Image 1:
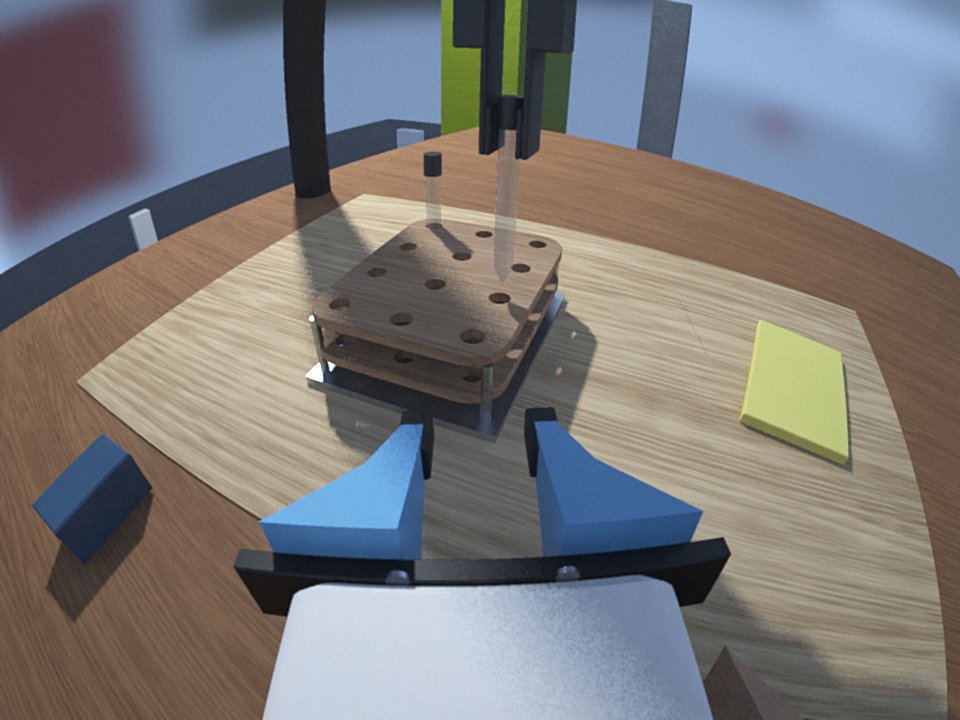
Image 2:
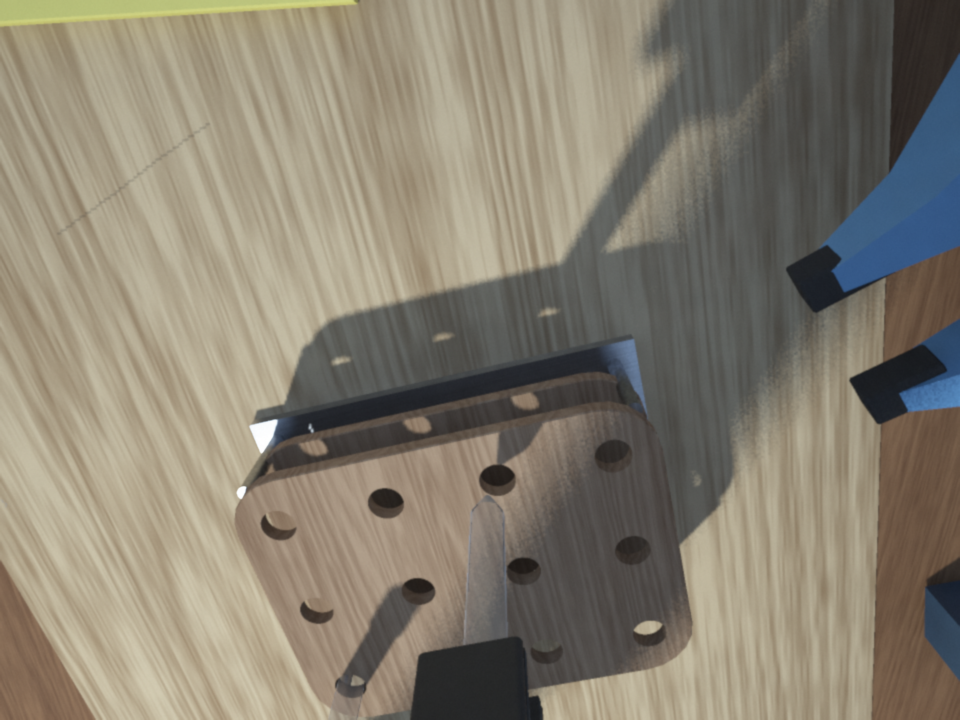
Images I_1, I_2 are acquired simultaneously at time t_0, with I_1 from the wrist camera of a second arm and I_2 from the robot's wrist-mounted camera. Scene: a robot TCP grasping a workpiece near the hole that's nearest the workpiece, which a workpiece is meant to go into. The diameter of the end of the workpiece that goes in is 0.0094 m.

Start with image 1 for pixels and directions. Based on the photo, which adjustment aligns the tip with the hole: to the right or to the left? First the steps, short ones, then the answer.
Tip at [502, 280], hole at [499, 298]
Gap along the axis ≈ 8.2 mm
Pushed straight in, it lands at [501, 295]
Its miss has a component of 1.9 px to the right
Scale that way ≈ 2.05 px/mm
Offset = 1.9 / 2.05 = 0.9 mm
=> left
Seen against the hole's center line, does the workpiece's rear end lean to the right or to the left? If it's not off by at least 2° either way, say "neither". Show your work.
Tip at [502, 280]
50 mm back along its center line: [507, 180]
If it were straight, that would be at [507, 180]
The difference has a component of 0.0 px to the right
At about 2.32 px/mm, that's 0.0 / 2.32 = 0.0 mm
Its rear end leans asin(0.0 / 50) = 0° that way
=> neither
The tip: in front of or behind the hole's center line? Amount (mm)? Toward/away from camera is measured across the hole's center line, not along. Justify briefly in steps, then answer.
Image 1: tip at [502, 280], hole at [499, 298]
Image 2: tip at [487, 498], hole at [497, 480]
Let g be the gap along the axis, d the offset away from image 1's camera, and s the offset to the right in image 1
s ≈ 0.9 mm
In image 1 it looks 8.5 mm out along the axis: 0.86 g + 0.51 d = 8.5
In image 2 it looks -2.9 mm across the axis (right is positive): -0.86 d - 0.51 s = -2.9
Solving: g = 8.2 mm, d = 2.8 mm
=> behind, 2.8 mm
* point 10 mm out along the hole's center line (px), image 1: [500, 280]
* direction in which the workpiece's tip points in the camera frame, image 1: [-0.02, 0.78, 0.62]
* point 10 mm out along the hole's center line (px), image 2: [497, 499]
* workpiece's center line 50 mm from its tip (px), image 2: [485, 632]
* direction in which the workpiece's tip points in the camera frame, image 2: [0.02, -0.39, 0.92]
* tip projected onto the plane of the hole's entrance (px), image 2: [487, 482]
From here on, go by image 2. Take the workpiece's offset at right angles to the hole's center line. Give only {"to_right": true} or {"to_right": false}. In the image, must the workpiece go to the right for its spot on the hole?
{"to_right": true}
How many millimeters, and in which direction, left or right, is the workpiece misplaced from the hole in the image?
2.9 mm, left
